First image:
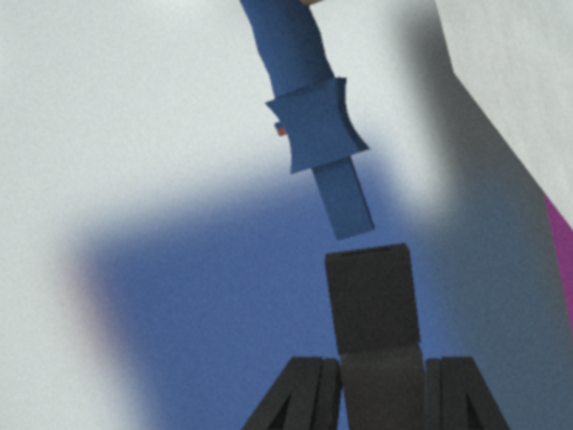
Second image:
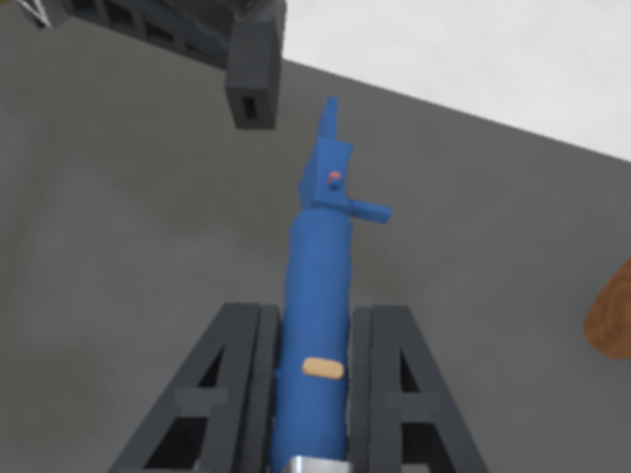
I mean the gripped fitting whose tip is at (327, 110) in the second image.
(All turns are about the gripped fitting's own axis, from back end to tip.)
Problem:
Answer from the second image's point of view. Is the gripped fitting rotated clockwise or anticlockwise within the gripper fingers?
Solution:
Clockwise

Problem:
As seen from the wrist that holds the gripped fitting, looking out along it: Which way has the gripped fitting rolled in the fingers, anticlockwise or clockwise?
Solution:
Clockwise
